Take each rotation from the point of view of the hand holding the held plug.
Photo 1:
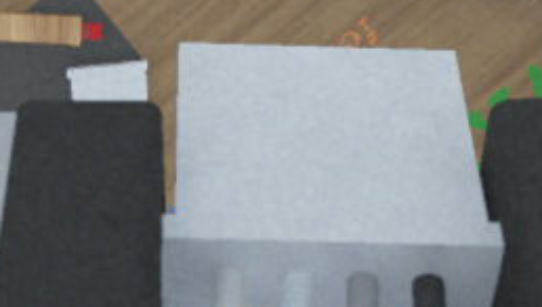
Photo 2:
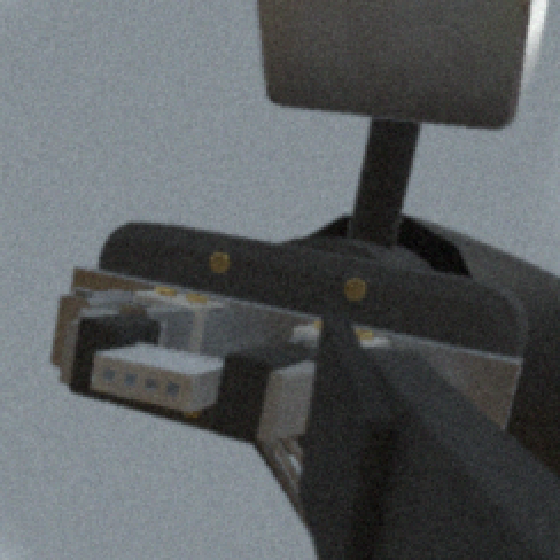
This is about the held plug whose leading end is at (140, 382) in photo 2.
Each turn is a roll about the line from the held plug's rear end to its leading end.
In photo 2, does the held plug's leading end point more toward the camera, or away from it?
Toward

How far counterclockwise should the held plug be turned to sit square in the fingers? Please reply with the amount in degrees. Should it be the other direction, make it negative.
2

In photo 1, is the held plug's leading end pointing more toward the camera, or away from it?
Away
